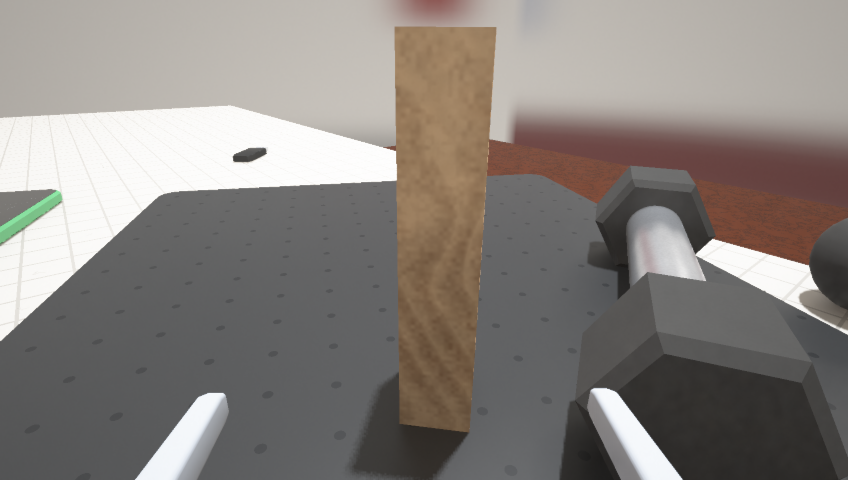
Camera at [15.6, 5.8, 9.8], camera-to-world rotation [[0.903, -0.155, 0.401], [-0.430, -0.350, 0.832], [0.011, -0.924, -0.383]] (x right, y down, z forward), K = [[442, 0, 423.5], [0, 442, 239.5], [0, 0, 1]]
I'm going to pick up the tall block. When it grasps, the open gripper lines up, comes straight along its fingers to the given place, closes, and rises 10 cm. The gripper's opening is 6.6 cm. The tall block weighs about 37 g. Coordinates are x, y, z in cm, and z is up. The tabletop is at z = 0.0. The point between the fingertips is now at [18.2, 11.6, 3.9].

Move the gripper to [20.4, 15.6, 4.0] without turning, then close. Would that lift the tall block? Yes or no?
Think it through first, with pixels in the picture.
Open fingertips: [306, 282] and [543, 281]
Their height above the table: 4.0 cm
Way in: clear.
The fingers overlap it by 1.5 cm from their tips.
Width at the pads: 2.2 cm
Once gripped, the pads press on it head-on.
Weight: about 37 g
Center of mass: [444, 241]
The pads can hold that.
Answer: Yes
